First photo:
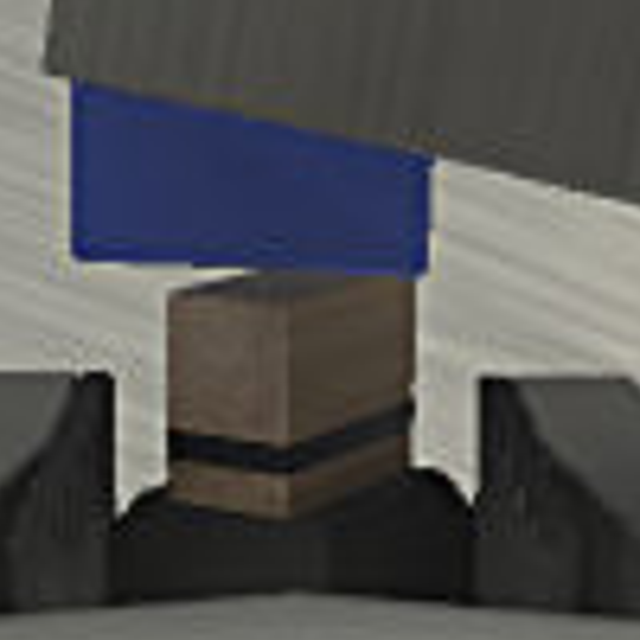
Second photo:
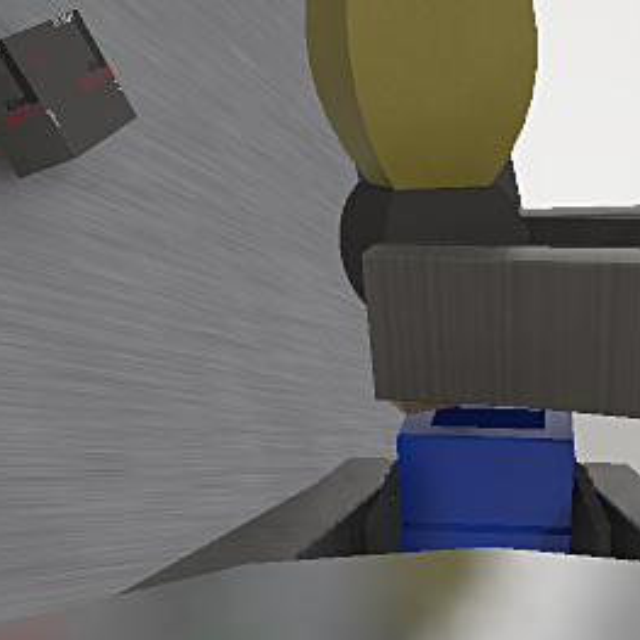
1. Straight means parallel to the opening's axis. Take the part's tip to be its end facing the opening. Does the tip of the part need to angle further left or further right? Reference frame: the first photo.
Further right
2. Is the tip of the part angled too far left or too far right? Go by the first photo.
Too far left
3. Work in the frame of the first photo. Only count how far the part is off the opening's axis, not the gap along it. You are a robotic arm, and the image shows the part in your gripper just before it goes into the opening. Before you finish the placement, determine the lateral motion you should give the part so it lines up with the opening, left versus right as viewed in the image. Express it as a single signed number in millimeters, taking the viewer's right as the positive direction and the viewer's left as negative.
-2 mm
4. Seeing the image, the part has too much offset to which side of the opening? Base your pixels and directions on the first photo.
The right
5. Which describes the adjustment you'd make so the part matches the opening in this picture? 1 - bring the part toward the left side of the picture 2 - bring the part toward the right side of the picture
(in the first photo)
1
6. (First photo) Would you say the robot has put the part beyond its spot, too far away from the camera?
Yes
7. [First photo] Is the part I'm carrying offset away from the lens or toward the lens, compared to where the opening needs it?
It's offset away from the lens.
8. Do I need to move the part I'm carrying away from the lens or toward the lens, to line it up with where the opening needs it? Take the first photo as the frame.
I need to move it toward the lens.
